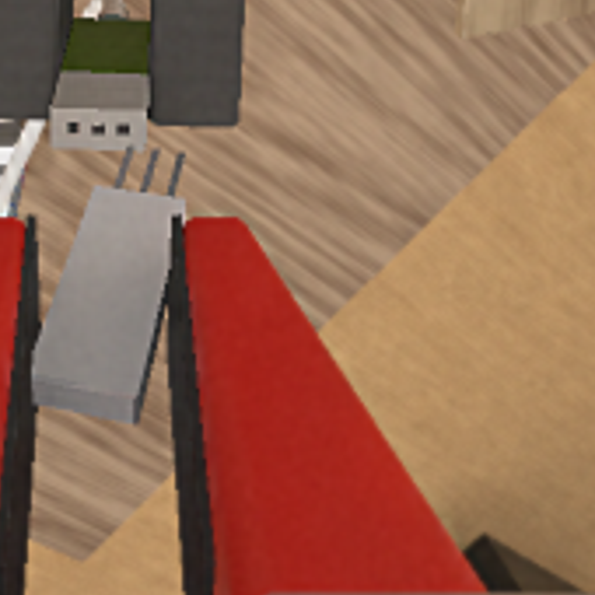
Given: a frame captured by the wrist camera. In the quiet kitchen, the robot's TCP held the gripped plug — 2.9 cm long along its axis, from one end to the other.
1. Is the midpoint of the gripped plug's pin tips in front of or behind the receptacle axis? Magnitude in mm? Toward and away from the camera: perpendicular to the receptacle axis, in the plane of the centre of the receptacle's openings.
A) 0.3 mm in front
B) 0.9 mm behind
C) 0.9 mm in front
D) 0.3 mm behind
B
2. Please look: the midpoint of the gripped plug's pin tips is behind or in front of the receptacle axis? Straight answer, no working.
behind
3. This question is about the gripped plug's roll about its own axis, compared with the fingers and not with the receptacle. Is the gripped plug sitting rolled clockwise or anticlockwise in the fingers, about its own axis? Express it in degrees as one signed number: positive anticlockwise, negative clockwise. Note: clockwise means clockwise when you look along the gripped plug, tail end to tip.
2
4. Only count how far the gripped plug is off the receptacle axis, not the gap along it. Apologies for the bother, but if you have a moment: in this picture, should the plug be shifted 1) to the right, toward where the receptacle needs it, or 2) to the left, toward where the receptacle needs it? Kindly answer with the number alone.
2
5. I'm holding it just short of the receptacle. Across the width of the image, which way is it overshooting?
To the right.
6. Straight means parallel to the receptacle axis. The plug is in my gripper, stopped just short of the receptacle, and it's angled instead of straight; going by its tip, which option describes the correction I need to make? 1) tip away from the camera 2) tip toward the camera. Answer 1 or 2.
1
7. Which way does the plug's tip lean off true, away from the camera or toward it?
Toward
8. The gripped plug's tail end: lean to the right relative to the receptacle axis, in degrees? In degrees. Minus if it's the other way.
-10
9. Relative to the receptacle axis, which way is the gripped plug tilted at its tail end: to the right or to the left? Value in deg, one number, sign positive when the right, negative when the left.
-10
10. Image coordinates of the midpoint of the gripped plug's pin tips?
(156, 151)
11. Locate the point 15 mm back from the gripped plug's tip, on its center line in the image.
(122, 265)
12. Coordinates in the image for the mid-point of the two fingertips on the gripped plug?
(104, 282)
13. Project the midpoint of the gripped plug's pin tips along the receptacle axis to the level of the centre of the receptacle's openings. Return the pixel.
(156, 143)
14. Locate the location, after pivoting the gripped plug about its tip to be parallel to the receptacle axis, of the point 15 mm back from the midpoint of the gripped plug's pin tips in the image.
(153, 241)
